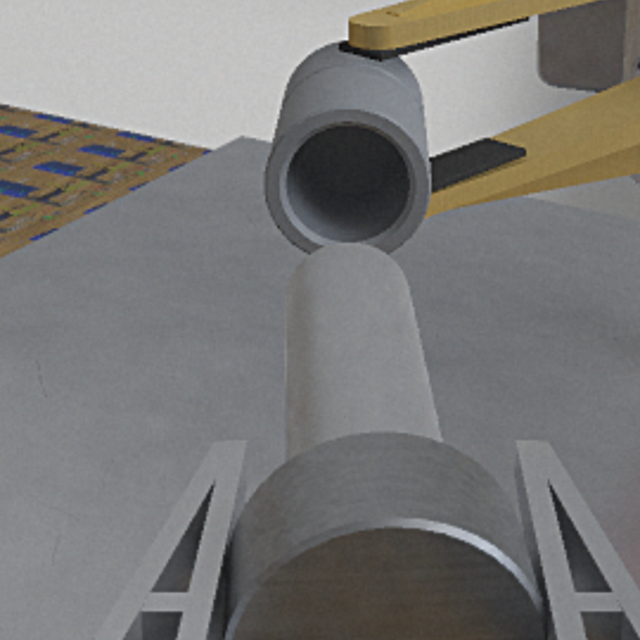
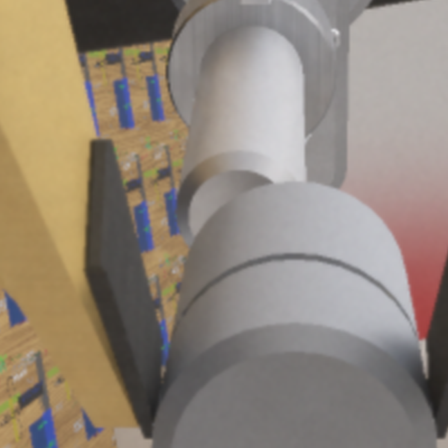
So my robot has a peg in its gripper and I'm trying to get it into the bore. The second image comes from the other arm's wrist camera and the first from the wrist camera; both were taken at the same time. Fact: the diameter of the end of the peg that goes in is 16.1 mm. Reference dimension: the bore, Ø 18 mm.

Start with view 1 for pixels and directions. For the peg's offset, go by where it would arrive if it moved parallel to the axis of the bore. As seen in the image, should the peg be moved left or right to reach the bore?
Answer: Left

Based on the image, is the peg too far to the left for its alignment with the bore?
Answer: No

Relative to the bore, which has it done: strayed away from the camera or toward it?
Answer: away

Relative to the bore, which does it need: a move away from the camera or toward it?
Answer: toward

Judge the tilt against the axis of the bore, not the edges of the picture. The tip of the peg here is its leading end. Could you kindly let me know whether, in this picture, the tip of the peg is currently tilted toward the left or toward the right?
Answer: The tip is tilted toward the left.

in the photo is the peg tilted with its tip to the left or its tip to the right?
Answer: left

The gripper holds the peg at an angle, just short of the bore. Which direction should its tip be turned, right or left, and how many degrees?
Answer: Right, 4 degrees
